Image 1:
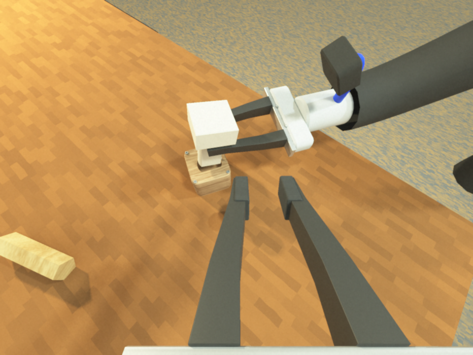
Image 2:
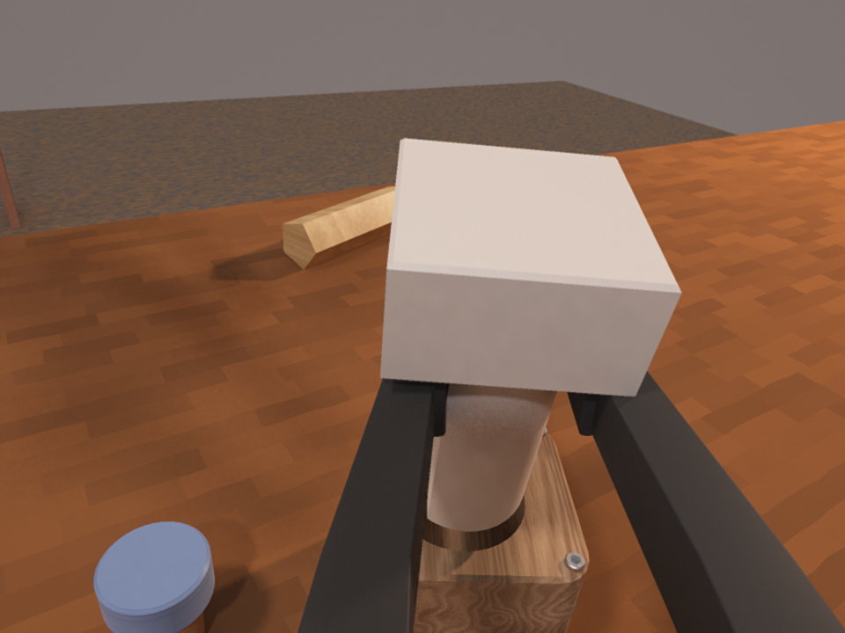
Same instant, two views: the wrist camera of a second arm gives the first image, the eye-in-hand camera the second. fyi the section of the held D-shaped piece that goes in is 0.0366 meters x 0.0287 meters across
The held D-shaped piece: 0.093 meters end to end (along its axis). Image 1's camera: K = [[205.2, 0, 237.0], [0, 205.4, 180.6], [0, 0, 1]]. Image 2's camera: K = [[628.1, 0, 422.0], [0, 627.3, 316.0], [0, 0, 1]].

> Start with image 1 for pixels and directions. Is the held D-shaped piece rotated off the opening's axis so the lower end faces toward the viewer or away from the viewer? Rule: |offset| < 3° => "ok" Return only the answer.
ok
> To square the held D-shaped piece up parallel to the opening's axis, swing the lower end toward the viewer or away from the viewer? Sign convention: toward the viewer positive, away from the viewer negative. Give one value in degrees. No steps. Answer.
-1
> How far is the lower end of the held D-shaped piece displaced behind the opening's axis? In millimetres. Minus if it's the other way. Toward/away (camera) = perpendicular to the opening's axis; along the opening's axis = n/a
0
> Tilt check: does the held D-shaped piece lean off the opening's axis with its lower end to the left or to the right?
Left
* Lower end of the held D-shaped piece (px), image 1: (209, 159)
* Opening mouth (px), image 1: (209, 163)
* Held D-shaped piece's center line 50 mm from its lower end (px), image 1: (210, 139)
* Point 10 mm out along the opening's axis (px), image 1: (208, 159)
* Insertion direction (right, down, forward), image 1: [-0.02, 0.43, 0.90]
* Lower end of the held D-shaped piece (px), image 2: (462, 475)
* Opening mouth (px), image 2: (459, 495)
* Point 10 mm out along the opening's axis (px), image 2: (462, 472)
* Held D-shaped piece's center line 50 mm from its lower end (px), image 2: (488, 353)
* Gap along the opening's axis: 10 mm
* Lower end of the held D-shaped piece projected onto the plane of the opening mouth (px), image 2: (459, 499)
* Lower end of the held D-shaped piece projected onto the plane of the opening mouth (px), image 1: (210, 162)
